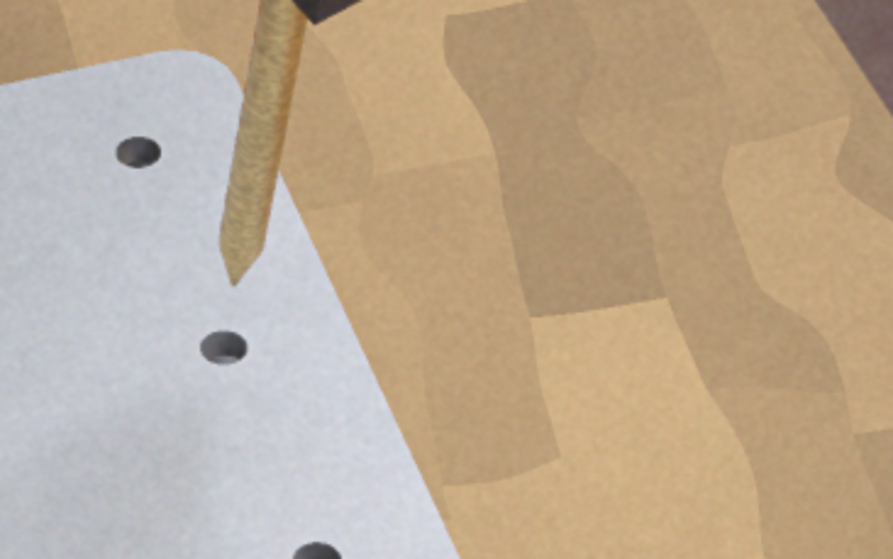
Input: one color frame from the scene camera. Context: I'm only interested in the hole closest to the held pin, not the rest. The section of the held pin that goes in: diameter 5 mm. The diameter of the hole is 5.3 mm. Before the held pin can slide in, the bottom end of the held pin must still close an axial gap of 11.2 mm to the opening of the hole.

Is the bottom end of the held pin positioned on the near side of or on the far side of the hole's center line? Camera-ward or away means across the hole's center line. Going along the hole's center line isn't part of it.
near side
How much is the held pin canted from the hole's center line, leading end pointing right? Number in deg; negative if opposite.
-6
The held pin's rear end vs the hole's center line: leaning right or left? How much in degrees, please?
6 deg right
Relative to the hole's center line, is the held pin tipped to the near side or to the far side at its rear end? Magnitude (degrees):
10 deg to the near side
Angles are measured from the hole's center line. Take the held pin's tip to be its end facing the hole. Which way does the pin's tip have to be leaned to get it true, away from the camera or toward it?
Toward
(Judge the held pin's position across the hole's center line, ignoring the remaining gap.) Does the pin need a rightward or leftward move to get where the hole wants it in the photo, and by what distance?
Leftward, 1.1 mm
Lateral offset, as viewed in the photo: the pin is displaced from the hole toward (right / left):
Right
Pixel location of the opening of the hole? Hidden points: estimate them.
[223, 347]
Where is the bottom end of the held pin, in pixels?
[233, 283]
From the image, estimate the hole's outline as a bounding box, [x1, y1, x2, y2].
[200, 330, 247, 364]
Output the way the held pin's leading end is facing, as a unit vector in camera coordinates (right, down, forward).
[-0.10, 0.50, 0.86]
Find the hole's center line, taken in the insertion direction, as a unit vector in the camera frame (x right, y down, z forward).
[0.01, 0.65, 0.76]
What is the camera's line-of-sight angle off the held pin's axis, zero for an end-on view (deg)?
36
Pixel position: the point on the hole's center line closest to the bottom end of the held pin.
[223, 275]
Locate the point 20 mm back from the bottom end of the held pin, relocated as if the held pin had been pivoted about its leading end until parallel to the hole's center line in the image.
[233, 146]
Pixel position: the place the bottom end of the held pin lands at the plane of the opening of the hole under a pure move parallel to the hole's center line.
[233, 356]
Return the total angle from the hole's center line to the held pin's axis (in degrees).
12
